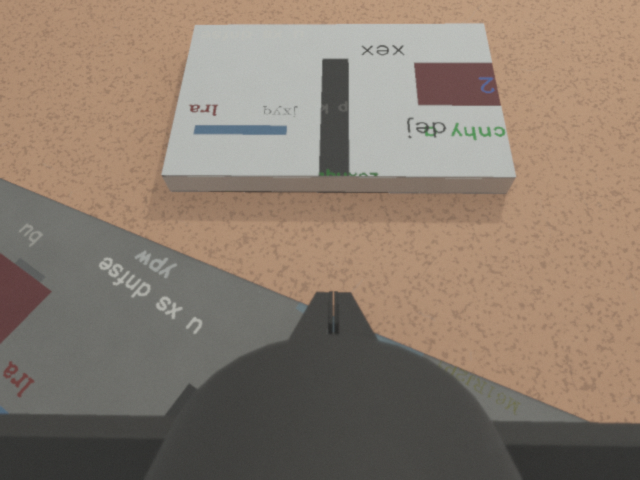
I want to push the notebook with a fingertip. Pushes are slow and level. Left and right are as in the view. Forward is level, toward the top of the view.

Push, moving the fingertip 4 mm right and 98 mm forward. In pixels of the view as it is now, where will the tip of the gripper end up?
[339, 92]

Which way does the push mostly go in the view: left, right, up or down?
up

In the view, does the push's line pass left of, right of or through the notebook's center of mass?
Through it

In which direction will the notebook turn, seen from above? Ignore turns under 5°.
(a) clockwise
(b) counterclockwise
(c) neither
c
